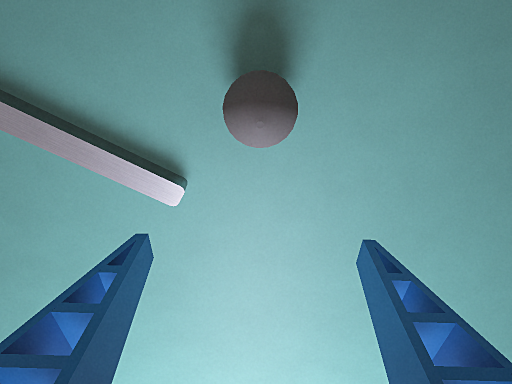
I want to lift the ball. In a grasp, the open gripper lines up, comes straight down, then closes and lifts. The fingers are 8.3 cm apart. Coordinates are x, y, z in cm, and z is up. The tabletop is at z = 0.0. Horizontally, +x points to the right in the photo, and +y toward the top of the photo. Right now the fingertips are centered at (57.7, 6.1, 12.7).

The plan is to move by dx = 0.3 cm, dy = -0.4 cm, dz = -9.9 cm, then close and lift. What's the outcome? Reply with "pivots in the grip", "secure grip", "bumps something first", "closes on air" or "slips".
slips
